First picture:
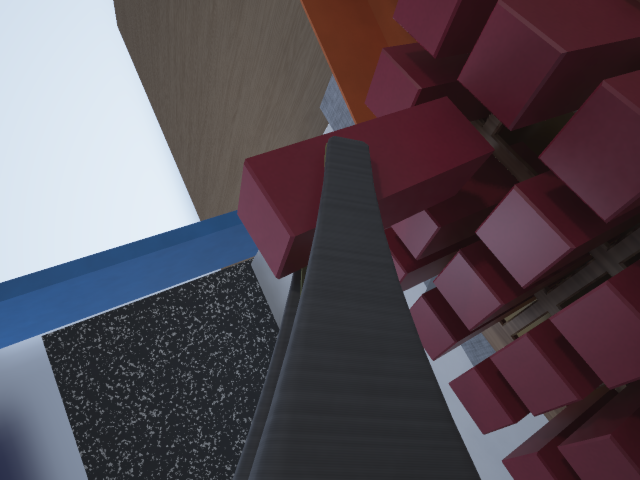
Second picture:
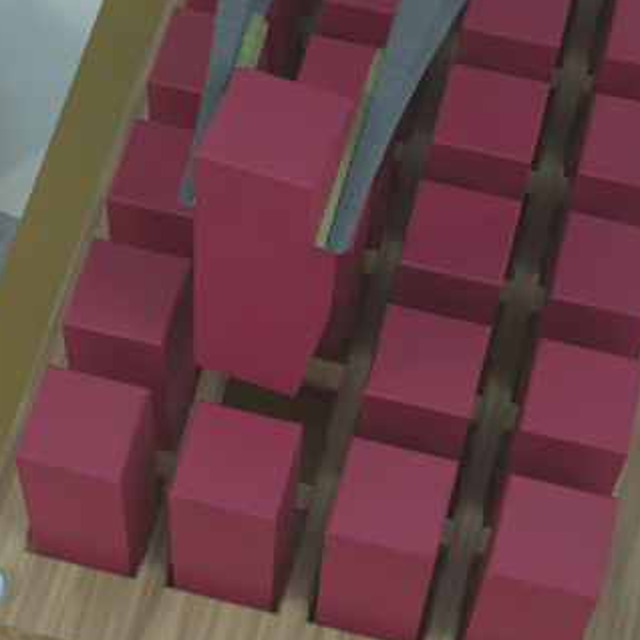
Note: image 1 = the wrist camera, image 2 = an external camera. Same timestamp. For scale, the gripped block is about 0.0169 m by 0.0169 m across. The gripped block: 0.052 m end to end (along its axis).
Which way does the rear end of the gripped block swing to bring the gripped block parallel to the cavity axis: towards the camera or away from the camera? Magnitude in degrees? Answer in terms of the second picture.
towards, 4°

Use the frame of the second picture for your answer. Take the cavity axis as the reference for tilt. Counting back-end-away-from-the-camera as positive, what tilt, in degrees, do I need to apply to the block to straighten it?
-4 degrees

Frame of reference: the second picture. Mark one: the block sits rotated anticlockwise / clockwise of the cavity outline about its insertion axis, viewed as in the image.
clockwise

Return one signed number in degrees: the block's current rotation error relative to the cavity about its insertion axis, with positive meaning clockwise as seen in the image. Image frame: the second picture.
6
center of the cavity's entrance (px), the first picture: (535, 131)
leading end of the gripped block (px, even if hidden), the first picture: (452, 147)
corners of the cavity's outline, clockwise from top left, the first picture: (531, 78), (588, 126), (538, 181), (492, 135)
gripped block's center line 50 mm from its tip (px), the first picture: (270, 219)
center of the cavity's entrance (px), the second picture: (271, 421)
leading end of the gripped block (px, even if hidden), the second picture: (262, 340)
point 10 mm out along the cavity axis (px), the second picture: (272, 394)
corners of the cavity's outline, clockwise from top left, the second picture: (231, 362), (339, 387), (312, 483), (202, 457)
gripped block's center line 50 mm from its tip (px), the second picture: (274, 134)
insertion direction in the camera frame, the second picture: [0.02, 0.43, 0.90]
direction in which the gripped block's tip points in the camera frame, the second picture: [0.01, 0.49, 0.87]
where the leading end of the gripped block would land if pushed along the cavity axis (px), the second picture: (259, 430)
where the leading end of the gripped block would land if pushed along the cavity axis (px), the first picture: (533, 122)
